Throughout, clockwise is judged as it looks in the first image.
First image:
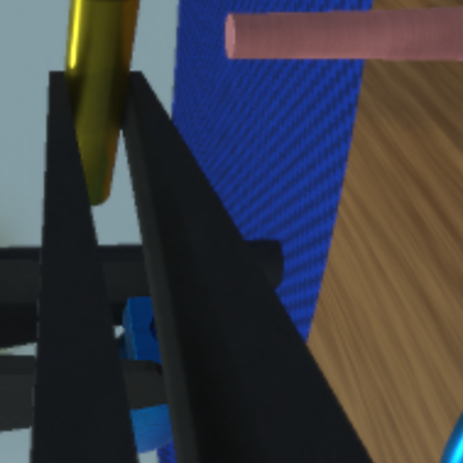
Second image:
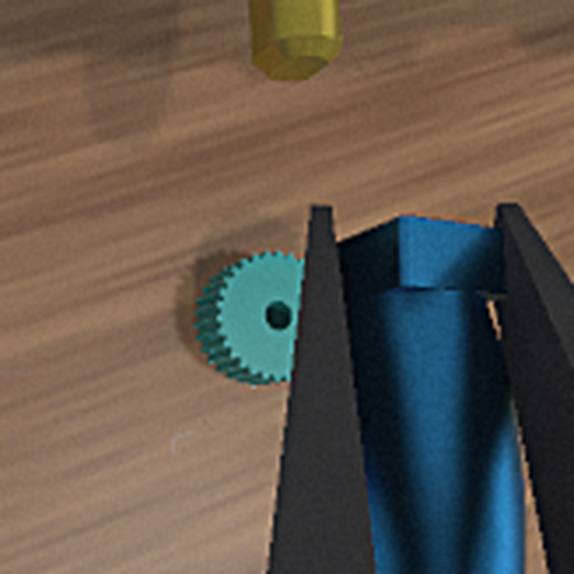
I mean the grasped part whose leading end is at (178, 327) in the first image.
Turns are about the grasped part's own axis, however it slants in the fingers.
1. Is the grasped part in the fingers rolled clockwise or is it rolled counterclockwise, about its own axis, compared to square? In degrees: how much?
27° counterclockwise
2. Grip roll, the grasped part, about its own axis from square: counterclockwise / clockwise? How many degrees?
27° counterclockwise
